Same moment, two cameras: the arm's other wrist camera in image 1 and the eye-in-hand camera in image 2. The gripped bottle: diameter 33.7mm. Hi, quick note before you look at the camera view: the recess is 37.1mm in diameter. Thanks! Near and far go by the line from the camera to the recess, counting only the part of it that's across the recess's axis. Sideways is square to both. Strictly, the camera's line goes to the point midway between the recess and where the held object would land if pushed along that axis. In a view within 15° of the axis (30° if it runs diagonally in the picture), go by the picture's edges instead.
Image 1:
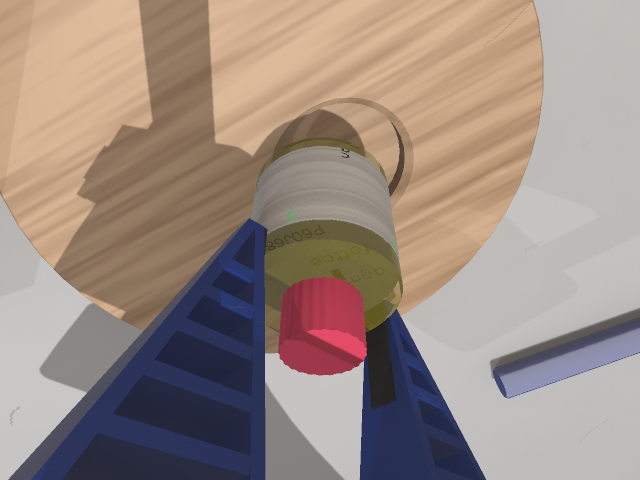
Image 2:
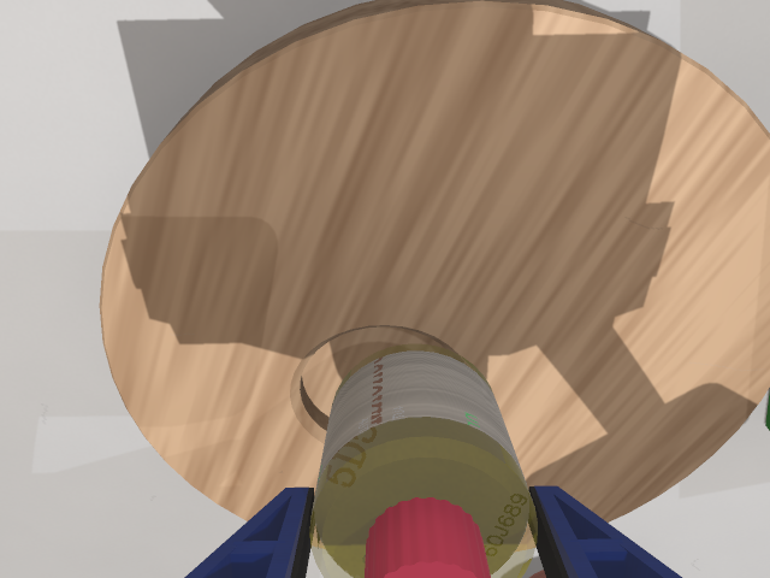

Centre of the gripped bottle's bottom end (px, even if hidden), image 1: (321, 187)
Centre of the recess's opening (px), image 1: (343, 170)
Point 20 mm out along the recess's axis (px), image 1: (360, 204)
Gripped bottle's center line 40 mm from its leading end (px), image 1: (322, 315)
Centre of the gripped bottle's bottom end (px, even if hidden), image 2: (413, 415)
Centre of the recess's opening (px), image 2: (382, 397)
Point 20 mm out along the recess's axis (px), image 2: (383, 470)
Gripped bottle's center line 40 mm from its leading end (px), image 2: (425, 562)
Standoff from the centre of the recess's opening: 10.3 mm
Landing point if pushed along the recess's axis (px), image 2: (410, 380)
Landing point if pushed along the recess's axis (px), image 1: (315, 171)
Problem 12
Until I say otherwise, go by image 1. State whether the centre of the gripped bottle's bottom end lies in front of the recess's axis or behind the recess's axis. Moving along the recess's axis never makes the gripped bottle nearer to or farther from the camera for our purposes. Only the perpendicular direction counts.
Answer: In front
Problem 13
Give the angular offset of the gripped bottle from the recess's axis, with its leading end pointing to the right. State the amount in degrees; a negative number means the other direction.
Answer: 14
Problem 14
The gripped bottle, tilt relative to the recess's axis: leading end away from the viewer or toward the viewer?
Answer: Toward
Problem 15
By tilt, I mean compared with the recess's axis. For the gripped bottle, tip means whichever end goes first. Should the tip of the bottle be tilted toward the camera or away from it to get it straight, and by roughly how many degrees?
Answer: Away from the camera, 9°
